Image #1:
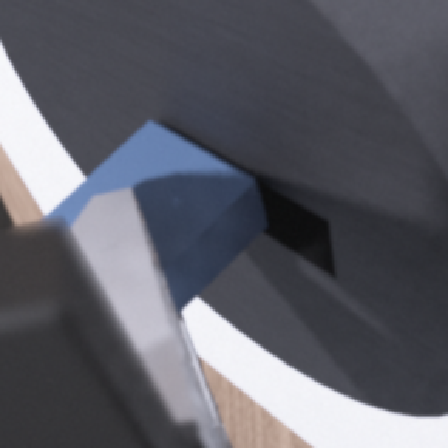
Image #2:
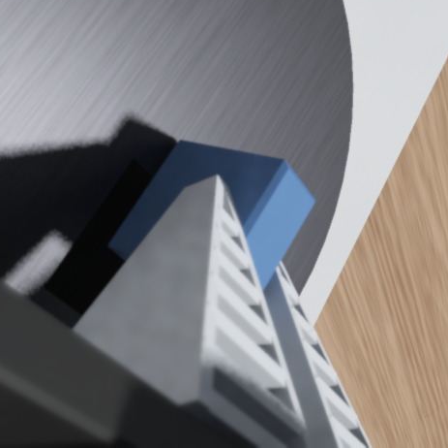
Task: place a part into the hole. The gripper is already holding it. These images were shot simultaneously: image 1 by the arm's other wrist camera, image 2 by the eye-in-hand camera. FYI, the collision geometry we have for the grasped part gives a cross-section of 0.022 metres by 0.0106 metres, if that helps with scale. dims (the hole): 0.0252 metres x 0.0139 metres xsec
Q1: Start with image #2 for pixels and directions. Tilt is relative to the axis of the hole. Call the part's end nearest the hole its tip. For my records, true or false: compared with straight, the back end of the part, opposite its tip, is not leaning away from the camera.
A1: True
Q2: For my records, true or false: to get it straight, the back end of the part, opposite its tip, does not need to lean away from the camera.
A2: False
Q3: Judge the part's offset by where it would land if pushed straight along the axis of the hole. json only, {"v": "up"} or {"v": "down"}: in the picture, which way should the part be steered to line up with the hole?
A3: {"v": "down"}
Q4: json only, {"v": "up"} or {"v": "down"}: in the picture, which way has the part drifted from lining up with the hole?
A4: {"v": "up"}
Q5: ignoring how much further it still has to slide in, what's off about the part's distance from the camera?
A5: it's too far
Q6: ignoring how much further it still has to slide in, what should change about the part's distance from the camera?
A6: make it closer
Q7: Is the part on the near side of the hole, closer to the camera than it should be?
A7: No
